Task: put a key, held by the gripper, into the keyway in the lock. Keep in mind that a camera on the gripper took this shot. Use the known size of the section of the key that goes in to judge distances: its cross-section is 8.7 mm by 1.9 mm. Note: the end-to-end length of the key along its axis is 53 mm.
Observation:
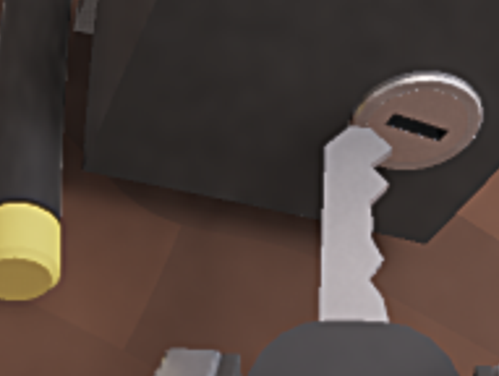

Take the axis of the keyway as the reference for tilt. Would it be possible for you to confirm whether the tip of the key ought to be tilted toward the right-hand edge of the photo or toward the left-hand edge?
It ought to be tilted toward the left-hand edge.
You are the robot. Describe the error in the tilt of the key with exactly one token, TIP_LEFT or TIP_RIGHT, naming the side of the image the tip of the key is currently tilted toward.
TIP_RIGHT
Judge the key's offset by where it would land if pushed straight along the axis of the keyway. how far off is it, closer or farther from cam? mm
closer, 7 mm
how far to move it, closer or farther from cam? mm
farther, 7 mm
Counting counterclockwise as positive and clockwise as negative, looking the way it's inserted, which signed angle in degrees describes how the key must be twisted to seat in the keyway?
-28°
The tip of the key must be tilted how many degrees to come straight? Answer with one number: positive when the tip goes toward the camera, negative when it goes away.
-11°
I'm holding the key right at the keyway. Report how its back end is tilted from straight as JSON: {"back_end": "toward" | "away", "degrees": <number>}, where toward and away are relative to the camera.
{"back_end": "away", "degrees": 11}
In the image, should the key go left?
No
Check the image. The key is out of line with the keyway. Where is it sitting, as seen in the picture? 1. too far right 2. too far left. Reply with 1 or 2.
2
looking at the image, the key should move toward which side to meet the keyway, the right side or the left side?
the right side
